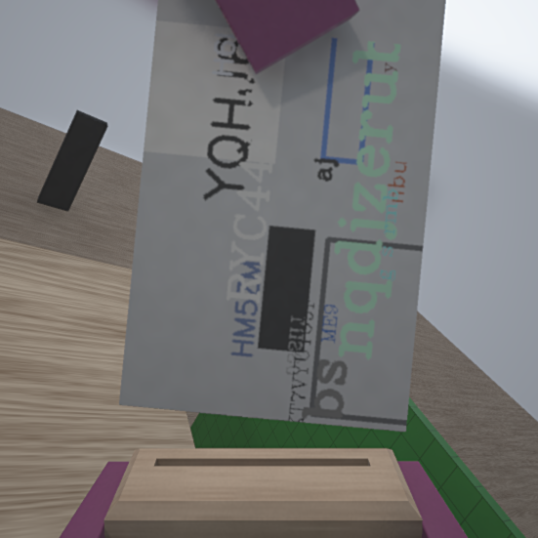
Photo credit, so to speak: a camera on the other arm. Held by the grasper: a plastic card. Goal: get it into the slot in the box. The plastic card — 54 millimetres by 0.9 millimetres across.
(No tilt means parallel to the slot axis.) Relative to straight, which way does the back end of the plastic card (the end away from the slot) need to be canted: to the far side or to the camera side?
Camera side
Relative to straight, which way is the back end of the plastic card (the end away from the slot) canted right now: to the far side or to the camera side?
Far side
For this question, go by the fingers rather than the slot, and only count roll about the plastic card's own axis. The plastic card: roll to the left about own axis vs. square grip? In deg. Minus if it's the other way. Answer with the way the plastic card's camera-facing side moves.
1
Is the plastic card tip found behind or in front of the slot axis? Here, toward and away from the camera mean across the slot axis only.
in front
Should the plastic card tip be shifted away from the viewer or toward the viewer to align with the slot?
away
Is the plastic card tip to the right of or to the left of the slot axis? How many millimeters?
0.0 mm
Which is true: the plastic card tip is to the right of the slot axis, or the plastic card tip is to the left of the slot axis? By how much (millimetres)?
0.0 mm
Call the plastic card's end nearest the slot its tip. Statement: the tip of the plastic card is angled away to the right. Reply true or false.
false
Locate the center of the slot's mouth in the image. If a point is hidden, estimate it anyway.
[262, 462]
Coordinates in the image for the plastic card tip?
[262, 417]
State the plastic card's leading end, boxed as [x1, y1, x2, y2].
[126, 403, 398, 431]
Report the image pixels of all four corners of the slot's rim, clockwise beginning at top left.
[156, 458], [368, 458], [370, 466], [153, 466]
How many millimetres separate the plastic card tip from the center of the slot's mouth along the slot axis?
30.4 mm
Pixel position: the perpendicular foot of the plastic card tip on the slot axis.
[262, 349]
